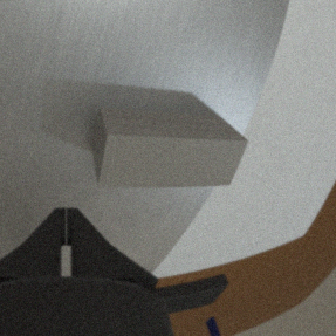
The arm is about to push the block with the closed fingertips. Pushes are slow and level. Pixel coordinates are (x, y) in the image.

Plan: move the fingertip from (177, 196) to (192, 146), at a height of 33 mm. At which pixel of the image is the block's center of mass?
(169, 148)

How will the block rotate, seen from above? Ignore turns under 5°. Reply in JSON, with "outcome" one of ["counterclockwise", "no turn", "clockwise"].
{"outcome": "counterclockwise"}
